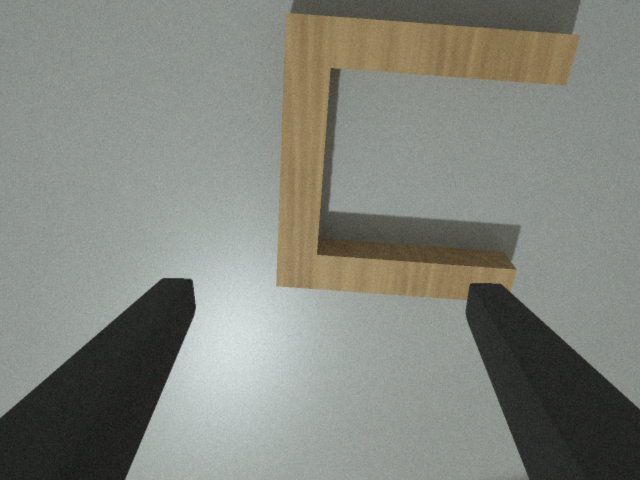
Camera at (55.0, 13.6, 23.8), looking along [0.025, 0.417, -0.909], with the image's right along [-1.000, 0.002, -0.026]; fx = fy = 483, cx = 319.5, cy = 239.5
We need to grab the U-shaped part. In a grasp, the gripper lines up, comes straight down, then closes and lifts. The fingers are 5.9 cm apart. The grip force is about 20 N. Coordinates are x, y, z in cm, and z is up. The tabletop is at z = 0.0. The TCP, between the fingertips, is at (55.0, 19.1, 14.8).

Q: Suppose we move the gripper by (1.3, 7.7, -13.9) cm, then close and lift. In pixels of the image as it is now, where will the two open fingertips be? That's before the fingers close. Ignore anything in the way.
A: (253, 283) and (361, 285)

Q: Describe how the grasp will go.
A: A finger hits the U-shaped part on the way in.
